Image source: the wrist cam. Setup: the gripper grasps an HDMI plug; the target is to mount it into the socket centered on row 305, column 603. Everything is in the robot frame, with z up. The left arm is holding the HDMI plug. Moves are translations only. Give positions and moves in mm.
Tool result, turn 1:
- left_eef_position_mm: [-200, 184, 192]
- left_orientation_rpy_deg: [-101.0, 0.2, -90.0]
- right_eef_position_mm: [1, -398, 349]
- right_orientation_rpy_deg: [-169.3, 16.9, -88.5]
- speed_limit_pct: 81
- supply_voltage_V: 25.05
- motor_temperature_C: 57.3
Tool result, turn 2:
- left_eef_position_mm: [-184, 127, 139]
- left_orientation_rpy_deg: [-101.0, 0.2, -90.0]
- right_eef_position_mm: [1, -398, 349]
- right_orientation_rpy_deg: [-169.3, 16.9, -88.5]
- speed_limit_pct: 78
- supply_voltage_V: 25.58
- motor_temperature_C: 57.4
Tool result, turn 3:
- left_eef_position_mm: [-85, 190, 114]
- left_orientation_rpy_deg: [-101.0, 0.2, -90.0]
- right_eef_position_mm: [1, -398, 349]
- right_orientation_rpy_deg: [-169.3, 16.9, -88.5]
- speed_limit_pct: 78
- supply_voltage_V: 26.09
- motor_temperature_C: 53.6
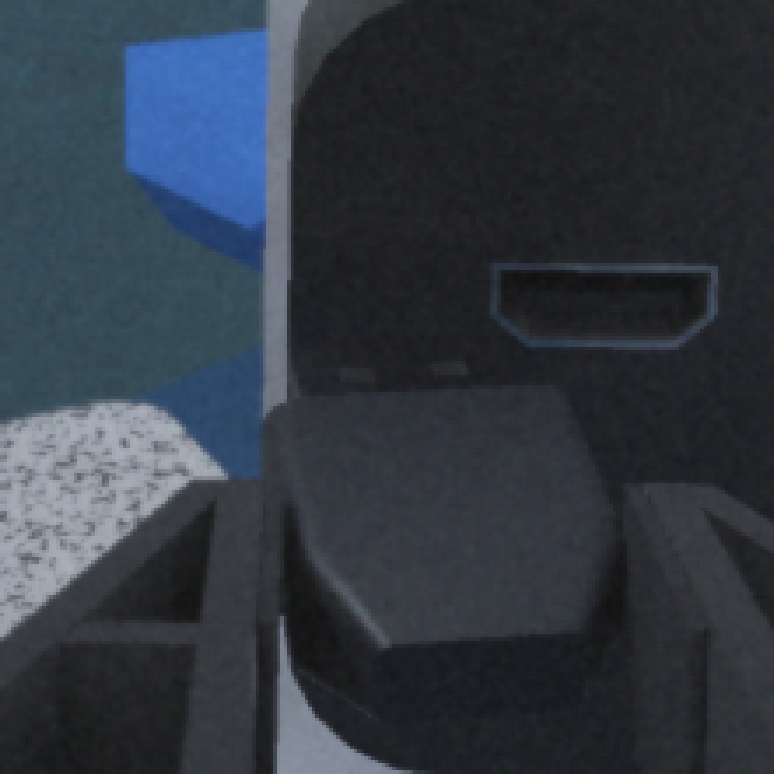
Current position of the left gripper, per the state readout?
[-85, 190, 114]
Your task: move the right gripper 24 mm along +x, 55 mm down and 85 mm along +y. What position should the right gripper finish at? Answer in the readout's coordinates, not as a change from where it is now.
[25, -313, 294]
